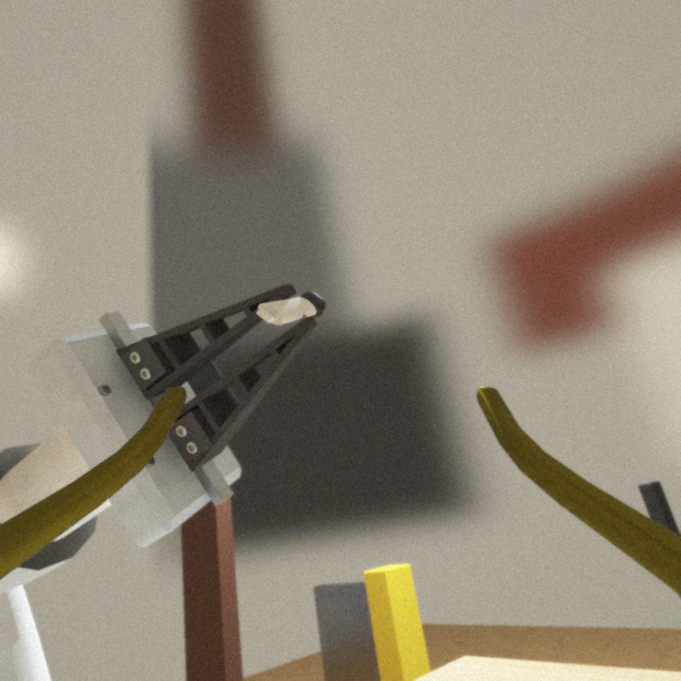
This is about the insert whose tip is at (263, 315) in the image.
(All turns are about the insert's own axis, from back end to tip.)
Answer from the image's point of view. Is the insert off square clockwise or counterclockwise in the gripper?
Counterclockwise

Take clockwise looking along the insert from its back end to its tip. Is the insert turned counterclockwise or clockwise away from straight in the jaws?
Clockwise
